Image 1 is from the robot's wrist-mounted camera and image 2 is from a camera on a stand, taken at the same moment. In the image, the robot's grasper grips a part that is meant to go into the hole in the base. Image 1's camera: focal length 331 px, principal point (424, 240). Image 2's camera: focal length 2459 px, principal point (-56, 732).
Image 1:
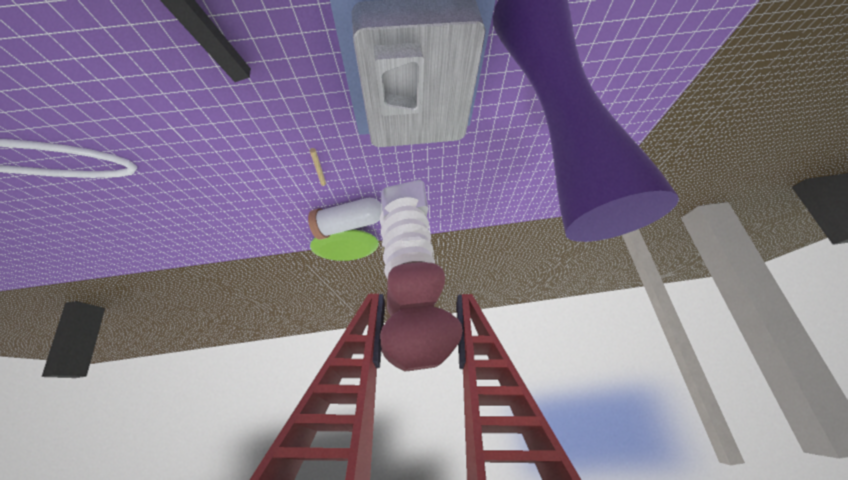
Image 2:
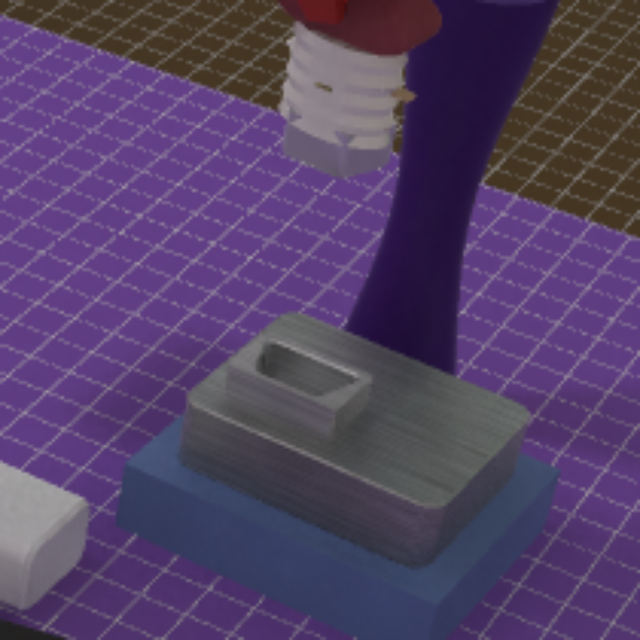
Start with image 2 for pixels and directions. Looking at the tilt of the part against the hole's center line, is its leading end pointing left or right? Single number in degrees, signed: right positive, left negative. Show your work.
Leading end at (327, 155)
30 mm back along its center line: (350, 43)
If it were straight, that would be at (350, 43)
The difference has a component of 0.0 px right
At about 4.19 px/mm, that's 0.0 / 4.19 = 0.0 mm
Its back end leans asin(0.0 / 30) = 0° that way
So: 0
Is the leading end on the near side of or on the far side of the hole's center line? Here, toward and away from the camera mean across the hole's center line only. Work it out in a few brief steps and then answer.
Image 2: leading end at (327, 155), hole at (300, 370)
Image 1: leading end at (401, 199), hole at (400, 88)
Let g be the gap along the axis, d the offset away from image 2's camera, and s the offset to the right in image 2
s ≈ -4.5 mm
In image 2 it looks 52.7 mm out along the axis: 0.85 g + 0.53 d = 52.7
In image 1 it looks -6.4 mm across the axis (right is positive): 0.95 d + 0.3 s = -6.4
Solving: g = 65.3 mm, d = -5.3 mm
So: near side
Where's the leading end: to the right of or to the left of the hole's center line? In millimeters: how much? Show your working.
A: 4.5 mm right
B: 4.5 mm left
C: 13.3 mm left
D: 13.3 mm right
Leading end at (327, 155), hole at (300, 370)
Gap along the axis ≈ 65.4 mm
Pushed straight in, it lands at (282, 377)
Its miss has a component of 16.9 px left
Scale that way ≈ 3.77 px/mm
Offset = 16.9 / 3.77 = 4.5 mm
So: B
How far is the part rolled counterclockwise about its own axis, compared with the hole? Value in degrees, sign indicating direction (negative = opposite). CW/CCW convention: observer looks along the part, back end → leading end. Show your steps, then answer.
Across its leading end, its midline runs from (284, 137) to (370, 175)
Matched to the hole, that would run from (282, 138) to (372, 173)
So it's rolled about 5° clockwise
So: -5
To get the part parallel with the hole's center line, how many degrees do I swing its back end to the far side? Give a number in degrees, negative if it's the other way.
0
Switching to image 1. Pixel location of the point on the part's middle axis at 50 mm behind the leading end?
(416, 322)
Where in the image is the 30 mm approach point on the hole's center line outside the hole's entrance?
(407, 135)
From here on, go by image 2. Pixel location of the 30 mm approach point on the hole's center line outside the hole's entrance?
(321, 272)
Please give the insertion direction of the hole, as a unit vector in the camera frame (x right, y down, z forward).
[-0.08, 0.74, 0.66]
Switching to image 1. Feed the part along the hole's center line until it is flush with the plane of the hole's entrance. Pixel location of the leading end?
(387, 86)
